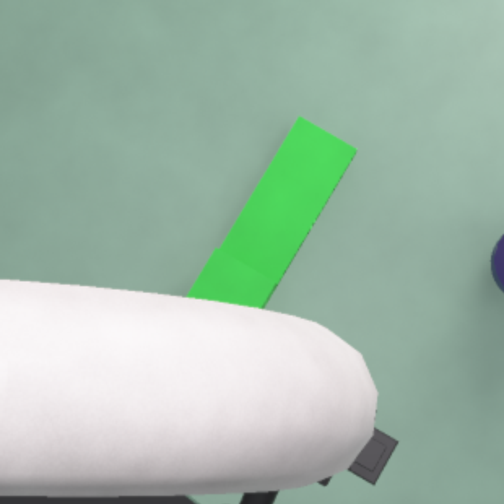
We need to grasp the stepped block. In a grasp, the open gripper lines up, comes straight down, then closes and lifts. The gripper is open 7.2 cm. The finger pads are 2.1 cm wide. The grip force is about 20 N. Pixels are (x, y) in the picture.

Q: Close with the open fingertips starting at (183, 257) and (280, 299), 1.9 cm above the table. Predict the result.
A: It's held firmly, and lifts cleanly.
